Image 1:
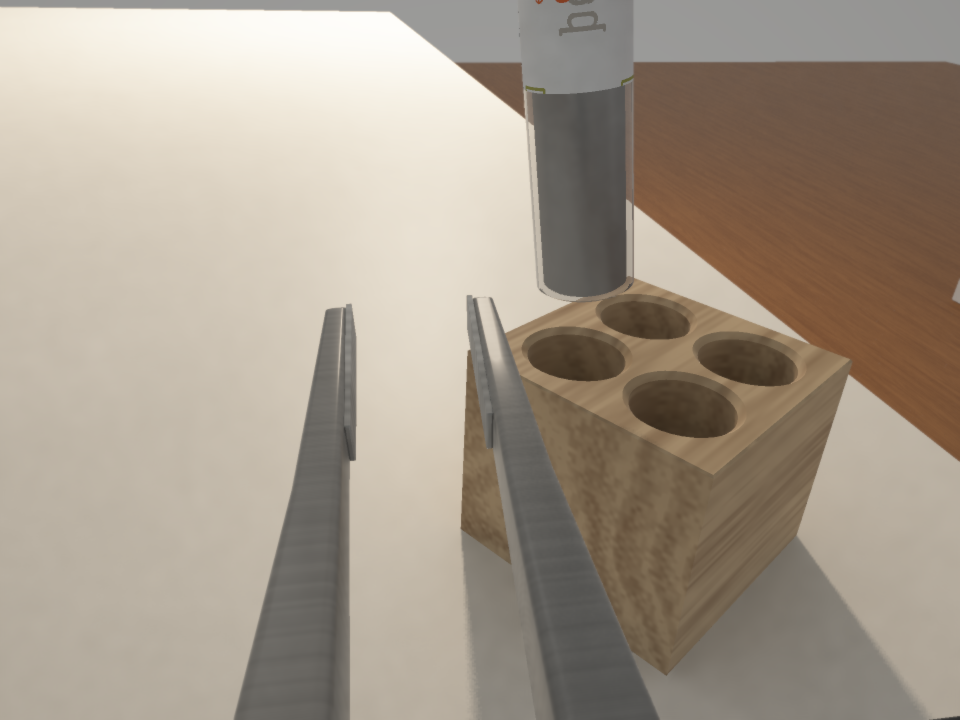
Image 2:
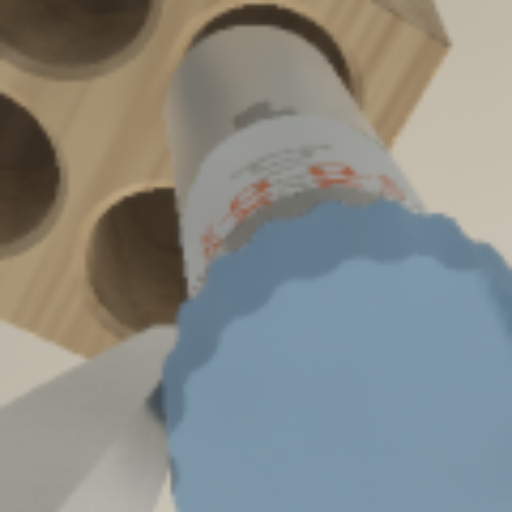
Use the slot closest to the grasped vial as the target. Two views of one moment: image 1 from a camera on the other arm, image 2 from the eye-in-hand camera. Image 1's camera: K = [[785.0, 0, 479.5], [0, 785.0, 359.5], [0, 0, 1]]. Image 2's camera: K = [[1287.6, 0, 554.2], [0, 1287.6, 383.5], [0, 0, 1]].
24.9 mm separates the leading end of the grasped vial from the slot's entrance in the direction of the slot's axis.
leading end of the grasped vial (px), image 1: (585,284)
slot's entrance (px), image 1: (576,352)
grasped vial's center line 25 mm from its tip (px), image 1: (582,202)
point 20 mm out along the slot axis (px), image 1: (583,294)
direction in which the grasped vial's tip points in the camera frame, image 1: [0.10, 0.88, 0.47]
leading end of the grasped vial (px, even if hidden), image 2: (257,114)
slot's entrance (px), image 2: (266,94)
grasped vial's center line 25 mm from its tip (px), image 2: (273,156)
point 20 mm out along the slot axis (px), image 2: (261,123)
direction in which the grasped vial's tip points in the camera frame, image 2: [-0.29, -0.43, 0.85]
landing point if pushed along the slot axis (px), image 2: (263,78)
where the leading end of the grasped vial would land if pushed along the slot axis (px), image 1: (576,356)

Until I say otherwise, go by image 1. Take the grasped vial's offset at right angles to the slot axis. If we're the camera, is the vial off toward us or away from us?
toward us

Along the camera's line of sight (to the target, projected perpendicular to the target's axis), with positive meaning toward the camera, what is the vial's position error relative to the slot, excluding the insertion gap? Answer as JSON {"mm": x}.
{"mm": 2.9}
